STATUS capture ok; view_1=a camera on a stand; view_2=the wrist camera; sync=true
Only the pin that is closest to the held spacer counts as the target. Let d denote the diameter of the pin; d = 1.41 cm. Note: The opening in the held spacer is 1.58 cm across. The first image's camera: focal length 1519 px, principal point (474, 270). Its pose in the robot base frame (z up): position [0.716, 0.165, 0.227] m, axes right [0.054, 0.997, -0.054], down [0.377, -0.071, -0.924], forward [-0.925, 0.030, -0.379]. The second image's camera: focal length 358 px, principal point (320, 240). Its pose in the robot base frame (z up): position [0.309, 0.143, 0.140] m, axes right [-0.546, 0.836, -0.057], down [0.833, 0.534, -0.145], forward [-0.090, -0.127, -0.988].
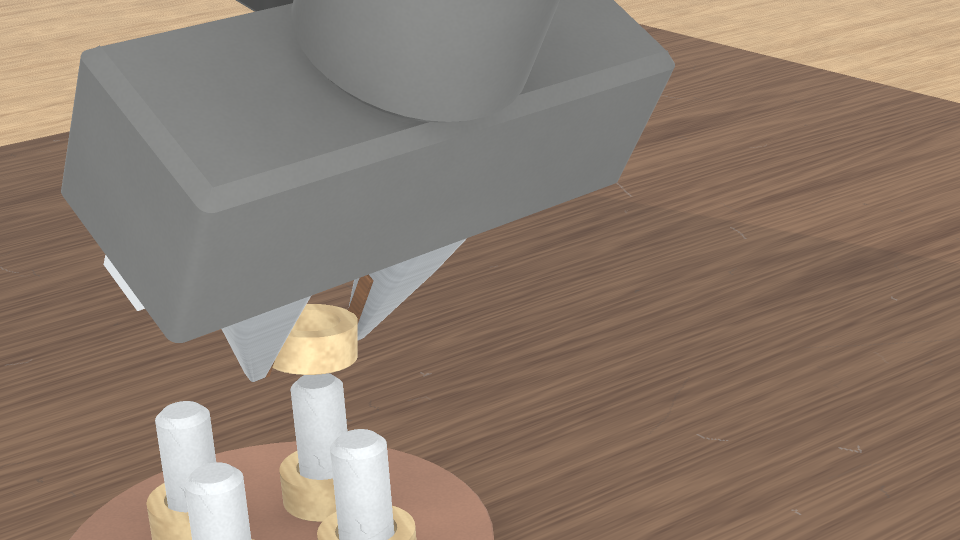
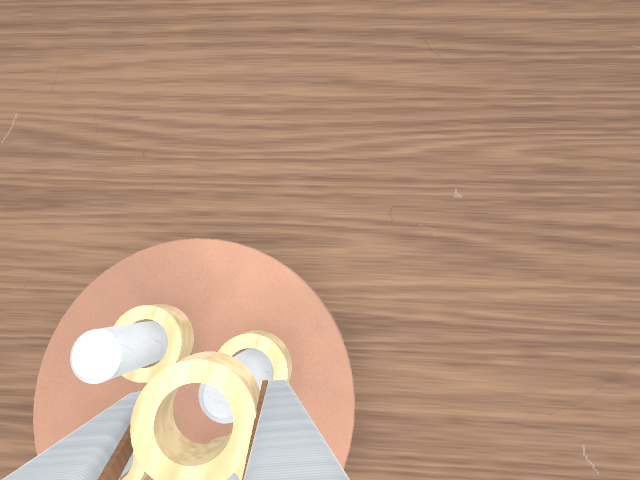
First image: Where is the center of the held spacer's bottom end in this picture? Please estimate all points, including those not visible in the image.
(310, 357)

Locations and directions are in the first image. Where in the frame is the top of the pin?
(316, 380)

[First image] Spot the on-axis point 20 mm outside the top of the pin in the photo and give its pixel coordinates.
(309, 312)

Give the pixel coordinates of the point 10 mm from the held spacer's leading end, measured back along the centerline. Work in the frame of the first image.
(310, 322)

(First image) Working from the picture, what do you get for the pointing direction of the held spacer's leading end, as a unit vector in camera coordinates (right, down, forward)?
[-0.03, 0.95, 0.33]

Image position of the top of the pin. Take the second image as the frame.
(222, 396)

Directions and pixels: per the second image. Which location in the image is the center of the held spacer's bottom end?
(207, 407)

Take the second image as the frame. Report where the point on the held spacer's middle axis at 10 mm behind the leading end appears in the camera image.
(194, 422)

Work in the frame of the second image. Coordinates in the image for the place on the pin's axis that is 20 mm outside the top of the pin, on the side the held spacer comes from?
(189, 425)

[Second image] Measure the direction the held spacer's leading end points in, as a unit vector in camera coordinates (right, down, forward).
[-0.04, 0.14, 0.99]

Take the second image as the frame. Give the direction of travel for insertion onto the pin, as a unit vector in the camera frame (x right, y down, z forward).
[0.06, 0.14, 0.99]

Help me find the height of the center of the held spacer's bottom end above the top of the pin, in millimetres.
7.4

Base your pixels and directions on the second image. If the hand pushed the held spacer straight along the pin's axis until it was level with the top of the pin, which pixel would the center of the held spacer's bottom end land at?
(218, 397)

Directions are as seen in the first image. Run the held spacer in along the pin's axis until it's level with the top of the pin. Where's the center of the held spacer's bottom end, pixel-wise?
(313, 382)

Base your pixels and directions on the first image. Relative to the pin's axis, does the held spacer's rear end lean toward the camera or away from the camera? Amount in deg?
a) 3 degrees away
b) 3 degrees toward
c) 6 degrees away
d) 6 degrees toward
a

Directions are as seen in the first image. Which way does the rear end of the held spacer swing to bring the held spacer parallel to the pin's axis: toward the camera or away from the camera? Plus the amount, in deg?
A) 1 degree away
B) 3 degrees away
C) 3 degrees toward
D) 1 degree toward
C

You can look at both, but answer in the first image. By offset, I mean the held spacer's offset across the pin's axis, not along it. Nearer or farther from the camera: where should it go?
farther

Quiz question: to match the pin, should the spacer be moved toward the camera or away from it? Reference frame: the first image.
Away from it

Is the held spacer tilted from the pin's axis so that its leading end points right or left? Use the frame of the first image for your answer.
left

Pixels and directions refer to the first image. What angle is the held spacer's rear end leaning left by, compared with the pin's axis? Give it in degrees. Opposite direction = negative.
-5

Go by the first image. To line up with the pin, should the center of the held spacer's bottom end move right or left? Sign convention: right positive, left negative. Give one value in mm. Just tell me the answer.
0.8

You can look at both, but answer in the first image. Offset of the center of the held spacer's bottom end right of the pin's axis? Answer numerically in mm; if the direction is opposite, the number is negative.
-0.8
